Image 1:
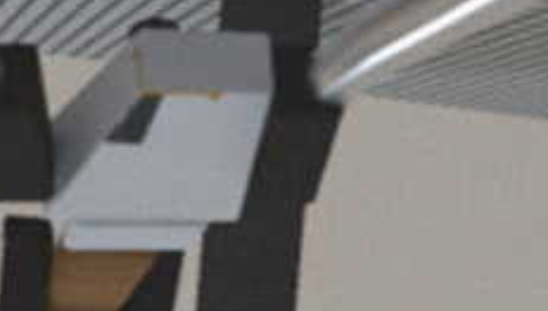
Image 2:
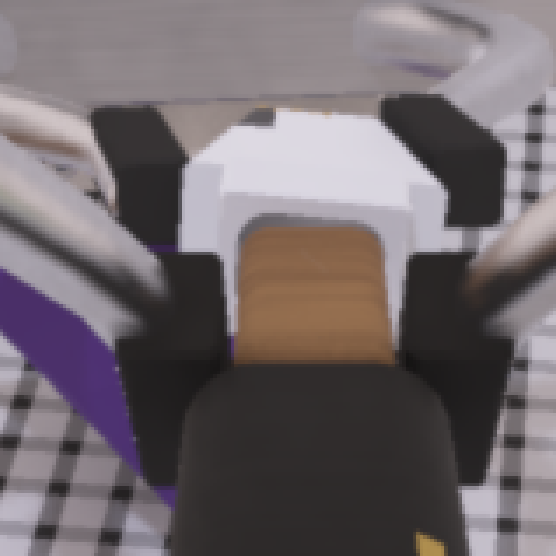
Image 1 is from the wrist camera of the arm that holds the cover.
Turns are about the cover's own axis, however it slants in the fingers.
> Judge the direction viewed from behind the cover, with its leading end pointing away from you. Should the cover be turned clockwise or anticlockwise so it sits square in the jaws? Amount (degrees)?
4.4 deg clockwise

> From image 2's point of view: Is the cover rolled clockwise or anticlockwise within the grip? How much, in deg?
4.4 deg clockwise

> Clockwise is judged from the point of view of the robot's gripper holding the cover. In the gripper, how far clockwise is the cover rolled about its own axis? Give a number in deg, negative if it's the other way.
-4.4

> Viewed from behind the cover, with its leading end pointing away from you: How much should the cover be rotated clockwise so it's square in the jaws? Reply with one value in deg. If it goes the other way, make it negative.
4.4
